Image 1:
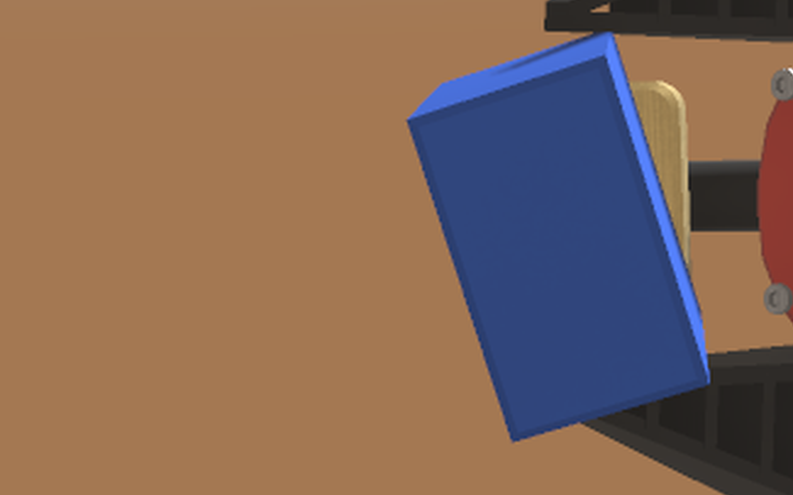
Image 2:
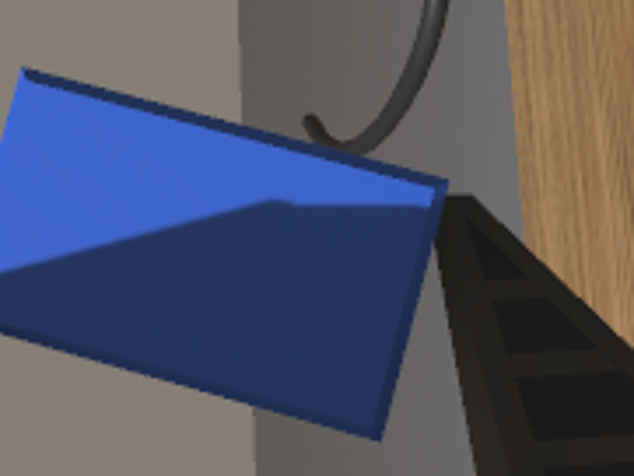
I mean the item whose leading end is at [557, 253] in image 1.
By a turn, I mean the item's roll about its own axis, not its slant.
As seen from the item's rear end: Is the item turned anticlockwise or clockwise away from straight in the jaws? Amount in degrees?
18.8° clockwise
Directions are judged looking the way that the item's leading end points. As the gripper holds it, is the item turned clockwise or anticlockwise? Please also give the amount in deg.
18.8° clockwise
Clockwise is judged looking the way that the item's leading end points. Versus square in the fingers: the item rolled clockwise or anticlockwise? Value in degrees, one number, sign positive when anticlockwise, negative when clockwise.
-18.8
